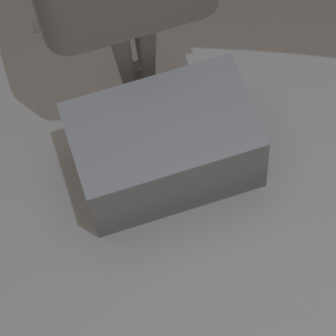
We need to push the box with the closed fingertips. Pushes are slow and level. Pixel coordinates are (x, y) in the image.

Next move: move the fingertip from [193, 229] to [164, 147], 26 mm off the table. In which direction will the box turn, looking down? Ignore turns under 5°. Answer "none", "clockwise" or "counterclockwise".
none
